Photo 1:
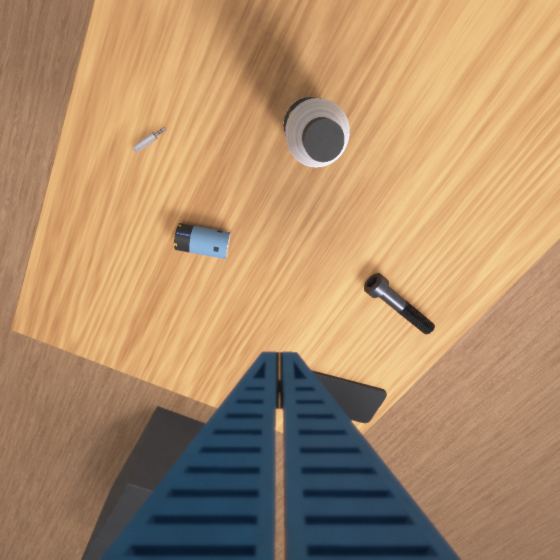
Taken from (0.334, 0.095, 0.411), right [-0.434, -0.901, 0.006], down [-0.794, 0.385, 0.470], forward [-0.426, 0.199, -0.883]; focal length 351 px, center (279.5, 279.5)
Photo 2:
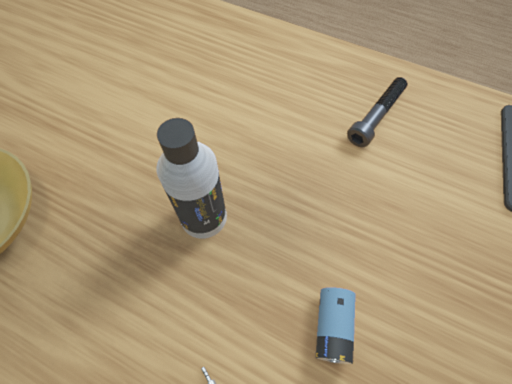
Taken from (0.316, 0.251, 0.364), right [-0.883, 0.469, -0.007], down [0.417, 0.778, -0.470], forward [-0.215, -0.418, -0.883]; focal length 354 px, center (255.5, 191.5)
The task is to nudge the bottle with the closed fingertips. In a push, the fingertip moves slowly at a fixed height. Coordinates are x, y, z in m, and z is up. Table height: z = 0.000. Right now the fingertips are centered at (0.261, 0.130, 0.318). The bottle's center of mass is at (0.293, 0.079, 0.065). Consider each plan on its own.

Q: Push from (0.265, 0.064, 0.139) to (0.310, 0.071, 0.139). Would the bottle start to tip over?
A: Yes.

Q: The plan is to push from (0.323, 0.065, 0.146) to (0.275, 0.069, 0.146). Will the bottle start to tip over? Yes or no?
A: Yes

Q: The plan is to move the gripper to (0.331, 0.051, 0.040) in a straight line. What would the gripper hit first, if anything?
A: The bottle

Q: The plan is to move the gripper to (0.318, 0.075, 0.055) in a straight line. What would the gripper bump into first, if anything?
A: The bottle
